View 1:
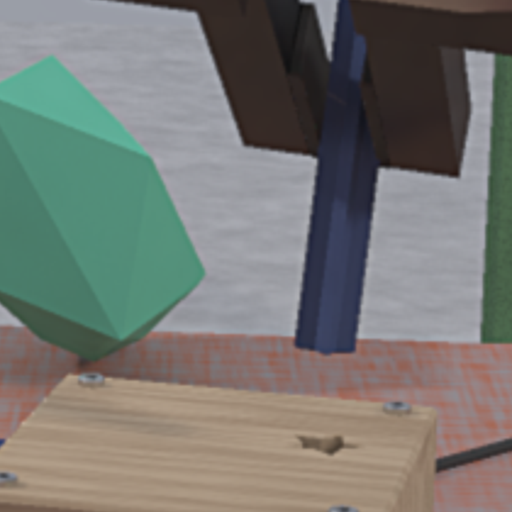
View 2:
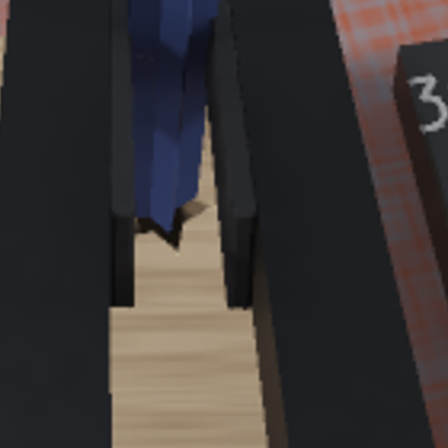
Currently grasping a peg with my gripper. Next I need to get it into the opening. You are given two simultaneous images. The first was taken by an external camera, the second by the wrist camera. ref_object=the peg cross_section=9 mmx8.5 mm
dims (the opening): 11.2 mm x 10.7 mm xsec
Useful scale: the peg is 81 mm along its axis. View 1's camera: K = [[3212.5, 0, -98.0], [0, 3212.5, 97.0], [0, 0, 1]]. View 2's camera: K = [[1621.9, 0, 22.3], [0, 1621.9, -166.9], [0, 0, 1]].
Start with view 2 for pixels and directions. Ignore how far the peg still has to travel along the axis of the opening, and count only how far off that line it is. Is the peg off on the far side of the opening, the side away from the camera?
No
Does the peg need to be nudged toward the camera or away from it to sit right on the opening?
Away from it
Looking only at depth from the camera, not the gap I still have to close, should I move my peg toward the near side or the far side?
Toward the far side.
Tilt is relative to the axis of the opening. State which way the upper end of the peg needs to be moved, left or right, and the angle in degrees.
Left, 5 degrees
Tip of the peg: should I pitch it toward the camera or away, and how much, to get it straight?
Away, 2°
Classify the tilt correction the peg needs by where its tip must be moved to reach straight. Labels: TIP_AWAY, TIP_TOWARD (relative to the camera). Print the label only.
TIP_AWAY
